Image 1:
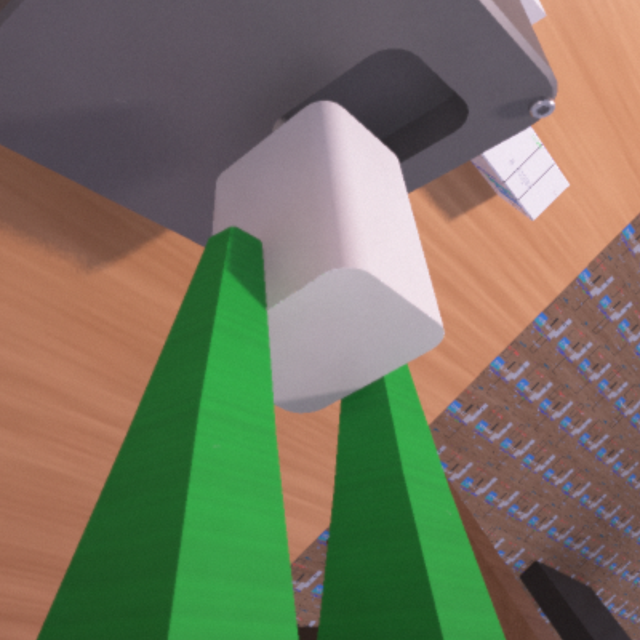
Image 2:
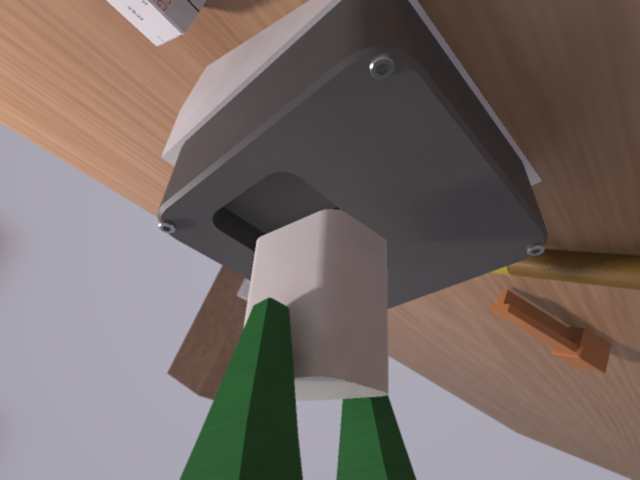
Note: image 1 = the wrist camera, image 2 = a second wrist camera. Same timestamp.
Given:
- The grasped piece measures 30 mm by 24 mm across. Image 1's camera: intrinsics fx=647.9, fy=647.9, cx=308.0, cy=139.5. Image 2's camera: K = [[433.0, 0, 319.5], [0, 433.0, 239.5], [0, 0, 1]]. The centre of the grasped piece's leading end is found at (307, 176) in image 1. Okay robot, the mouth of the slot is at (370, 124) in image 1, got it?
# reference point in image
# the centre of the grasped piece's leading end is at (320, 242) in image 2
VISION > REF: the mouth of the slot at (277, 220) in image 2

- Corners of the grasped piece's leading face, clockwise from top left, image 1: (205, 185), (324, 91), (408, 166), (292, 246)
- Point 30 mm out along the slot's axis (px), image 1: (390, 255)
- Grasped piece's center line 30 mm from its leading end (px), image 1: (319, 305)
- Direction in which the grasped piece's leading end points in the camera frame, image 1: [-0.06, -0.61, 0.79]
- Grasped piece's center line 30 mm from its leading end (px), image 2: (312, 356)
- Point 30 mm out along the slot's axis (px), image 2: (264, 314)
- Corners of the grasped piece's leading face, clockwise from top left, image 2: (249, 241), (334, 204), (393, 244), (310, 271)
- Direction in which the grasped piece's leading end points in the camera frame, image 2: [0.06, -0.88, 0.47]
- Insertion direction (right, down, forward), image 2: [0.05, -0.79, 0.61]
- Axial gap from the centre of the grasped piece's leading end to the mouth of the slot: 10 mm
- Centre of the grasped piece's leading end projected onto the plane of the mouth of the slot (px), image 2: (322, 214)
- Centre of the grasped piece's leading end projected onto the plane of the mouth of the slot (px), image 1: (305, 137)
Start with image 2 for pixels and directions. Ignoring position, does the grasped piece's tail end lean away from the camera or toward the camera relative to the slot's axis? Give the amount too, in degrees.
Away, 10 deg
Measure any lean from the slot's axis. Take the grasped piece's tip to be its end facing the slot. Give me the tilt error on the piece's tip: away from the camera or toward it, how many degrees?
Toward the camera, 10°
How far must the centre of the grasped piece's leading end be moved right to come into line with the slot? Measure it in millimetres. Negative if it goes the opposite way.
-12
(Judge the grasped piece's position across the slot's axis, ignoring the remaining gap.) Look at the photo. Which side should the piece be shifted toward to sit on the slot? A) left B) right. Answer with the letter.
A
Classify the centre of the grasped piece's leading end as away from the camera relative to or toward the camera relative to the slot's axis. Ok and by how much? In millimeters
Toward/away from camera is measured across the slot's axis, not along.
Toward, 4 mm
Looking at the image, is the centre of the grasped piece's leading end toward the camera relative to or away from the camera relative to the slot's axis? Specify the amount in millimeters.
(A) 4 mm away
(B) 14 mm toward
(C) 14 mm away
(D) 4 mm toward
D
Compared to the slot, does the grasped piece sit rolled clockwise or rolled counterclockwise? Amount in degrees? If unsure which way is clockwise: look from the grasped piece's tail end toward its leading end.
Clockwise, 1 deg
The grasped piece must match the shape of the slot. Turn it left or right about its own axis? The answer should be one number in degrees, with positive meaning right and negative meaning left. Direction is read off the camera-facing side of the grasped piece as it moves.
-1
